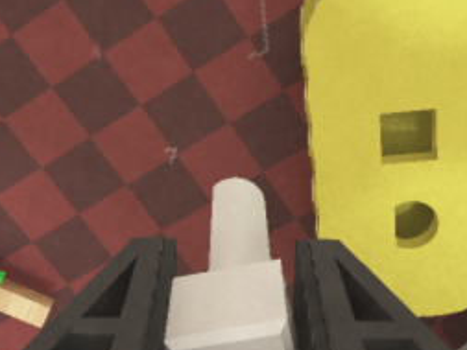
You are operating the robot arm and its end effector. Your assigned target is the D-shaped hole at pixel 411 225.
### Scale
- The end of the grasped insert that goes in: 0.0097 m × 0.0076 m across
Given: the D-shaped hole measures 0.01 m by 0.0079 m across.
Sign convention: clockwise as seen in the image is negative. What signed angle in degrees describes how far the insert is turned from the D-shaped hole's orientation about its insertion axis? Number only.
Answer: 6

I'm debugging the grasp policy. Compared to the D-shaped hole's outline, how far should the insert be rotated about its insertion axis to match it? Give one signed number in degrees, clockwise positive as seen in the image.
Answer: 6°

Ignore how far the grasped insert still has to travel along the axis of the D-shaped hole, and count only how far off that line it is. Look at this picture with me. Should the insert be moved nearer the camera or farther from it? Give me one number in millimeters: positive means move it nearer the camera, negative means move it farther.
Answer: -17.4 mm

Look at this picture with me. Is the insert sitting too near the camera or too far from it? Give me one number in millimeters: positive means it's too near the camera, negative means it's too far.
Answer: +17.4 mm

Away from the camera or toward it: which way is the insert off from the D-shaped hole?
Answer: toward

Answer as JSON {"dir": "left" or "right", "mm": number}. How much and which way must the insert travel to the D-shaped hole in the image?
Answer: {"dir": "right", "mm": 28.7}
